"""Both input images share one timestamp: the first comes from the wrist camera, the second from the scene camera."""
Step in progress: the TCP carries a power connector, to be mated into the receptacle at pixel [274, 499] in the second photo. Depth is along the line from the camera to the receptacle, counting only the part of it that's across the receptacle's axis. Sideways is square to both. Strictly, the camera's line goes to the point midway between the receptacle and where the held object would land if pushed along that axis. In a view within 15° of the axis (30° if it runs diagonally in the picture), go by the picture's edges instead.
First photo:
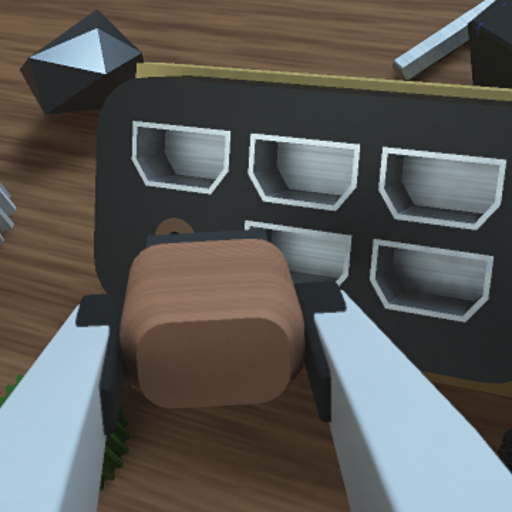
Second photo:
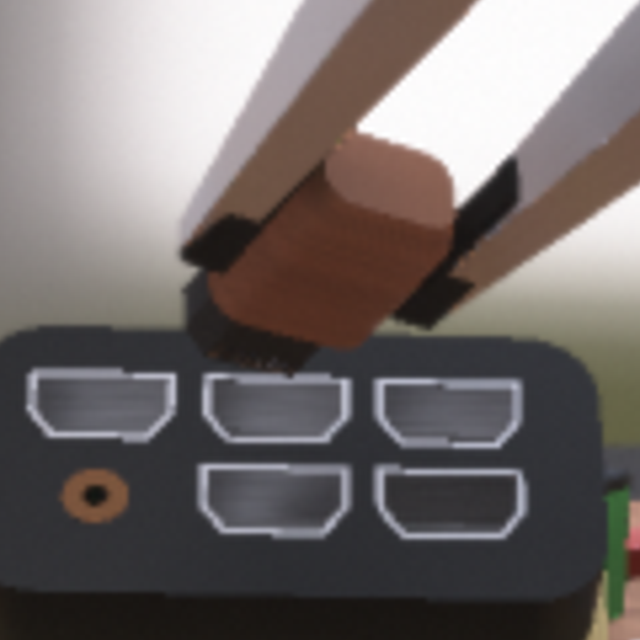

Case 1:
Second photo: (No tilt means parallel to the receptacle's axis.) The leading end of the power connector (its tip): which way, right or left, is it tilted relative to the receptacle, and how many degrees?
Left, 27.0°
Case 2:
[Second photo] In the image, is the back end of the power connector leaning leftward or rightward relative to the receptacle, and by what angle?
Rightward, 27.0°
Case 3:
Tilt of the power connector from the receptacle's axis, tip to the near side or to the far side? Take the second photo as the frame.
Far side
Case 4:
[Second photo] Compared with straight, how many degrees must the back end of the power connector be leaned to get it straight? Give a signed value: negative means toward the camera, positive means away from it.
+6.0°
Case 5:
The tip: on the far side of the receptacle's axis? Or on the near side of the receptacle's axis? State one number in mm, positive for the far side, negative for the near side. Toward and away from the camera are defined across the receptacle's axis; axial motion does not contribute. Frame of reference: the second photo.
+5.3
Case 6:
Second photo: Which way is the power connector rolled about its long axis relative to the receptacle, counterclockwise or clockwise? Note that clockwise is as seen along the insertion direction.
Counterclockwise
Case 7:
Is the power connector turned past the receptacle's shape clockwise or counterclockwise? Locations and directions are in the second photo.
counterclockwise
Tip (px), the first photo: (207, 261)
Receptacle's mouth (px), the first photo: (294, 260)
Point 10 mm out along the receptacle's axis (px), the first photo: (276, 270)
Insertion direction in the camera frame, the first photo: [0.43, -0.20, 0.88]
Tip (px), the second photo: (245, 337)
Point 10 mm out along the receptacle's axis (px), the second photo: (274, 459)
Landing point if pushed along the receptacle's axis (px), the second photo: (245, 471)
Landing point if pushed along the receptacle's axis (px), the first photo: (275, 231)
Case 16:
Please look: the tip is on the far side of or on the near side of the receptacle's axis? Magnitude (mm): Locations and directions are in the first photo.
Far side, 1.0 mm
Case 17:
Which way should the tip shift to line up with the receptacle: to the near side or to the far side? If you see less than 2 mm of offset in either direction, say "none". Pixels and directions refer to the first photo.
none
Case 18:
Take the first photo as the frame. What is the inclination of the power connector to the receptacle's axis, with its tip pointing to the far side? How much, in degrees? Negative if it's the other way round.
+20.9
